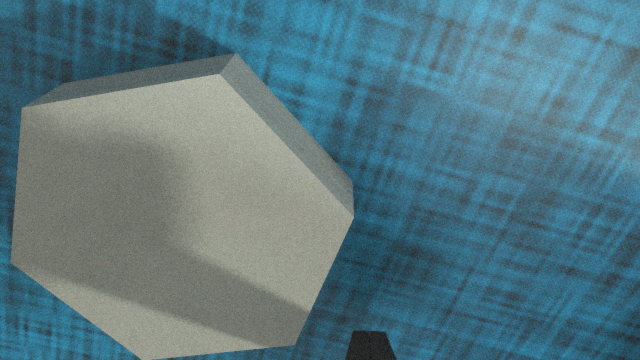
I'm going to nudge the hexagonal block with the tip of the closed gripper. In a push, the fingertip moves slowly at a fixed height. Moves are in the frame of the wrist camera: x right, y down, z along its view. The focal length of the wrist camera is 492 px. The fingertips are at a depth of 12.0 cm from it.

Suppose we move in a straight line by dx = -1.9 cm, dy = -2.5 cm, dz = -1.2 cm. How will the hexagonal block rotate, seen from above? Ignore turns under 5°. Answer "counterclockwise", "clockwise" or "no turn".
counterclockwise
